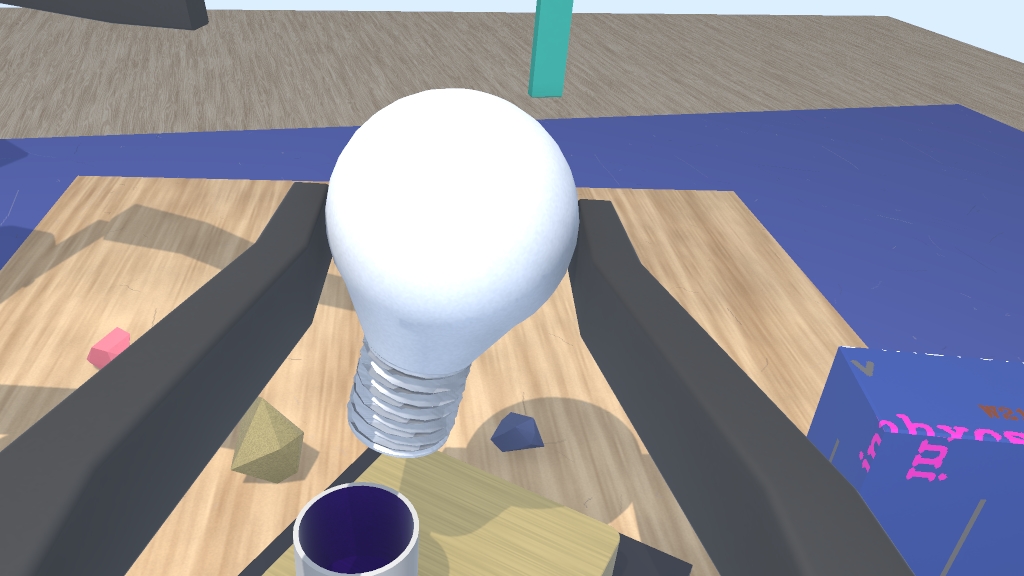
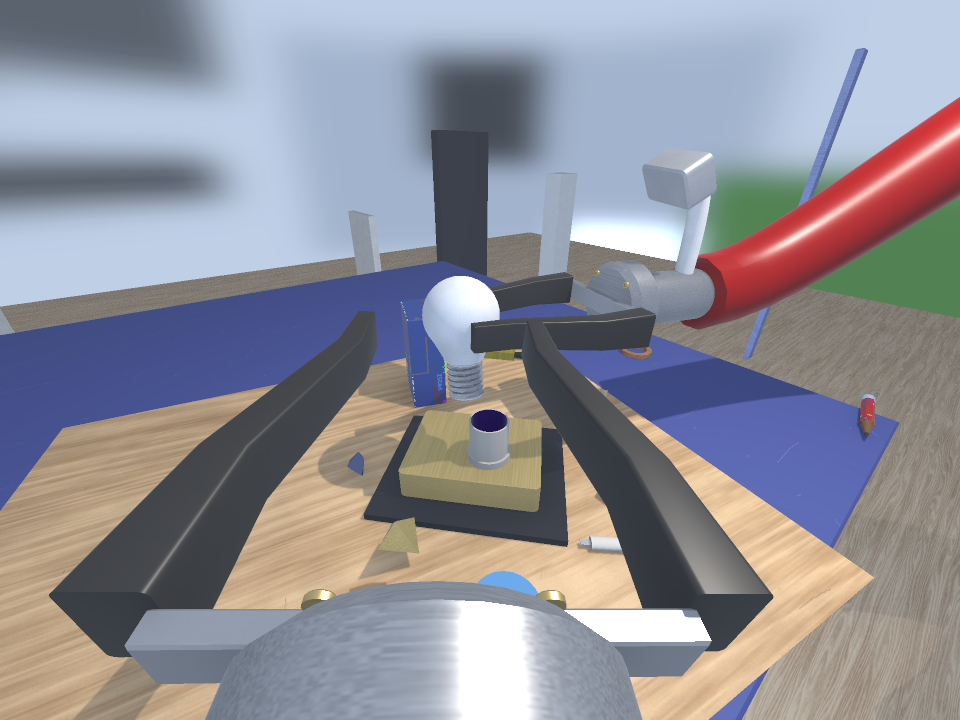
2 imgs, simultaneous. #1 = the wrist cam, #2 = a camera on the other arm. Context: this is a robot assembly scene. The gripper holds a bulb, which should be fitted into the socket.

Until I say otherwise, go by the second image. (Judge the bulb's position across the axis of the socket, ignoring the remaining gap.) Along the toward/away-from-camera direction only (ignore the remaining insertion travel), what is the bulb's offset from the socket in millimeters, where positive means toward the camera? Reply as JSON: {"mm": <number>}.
{"mm": -3.0}

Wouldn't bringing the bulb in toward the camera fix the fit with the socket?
Yes

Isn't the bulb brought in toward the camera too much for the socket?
No

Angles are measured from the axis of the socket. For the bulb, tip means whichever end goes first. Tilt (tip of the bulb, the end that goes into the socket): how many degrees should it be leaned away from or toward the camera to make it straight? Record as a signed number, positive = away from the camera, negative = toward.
10.2°

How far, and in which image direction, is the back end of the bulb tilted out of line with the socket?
3.5° to the left

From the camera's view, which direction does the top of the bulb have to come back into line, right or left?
Right

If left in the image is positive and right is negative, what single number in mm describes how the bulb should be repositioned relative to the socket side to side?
-16.2 mm

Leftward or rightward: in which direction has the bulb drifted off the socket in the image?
Leftward

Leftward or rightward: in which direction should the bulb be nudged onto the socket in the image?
Rightward
